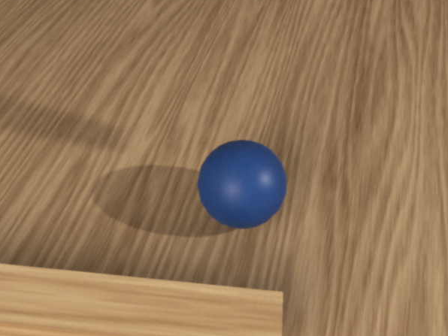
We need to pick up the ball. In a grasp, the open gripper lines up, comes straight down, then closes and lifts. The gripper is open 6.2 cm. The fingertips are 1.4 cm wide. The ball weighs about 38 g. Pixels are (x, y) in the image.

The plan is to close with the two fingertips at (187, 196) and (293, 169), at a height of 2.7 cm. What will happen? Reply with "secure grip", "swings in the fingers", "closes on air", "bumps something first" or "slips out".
secure grip
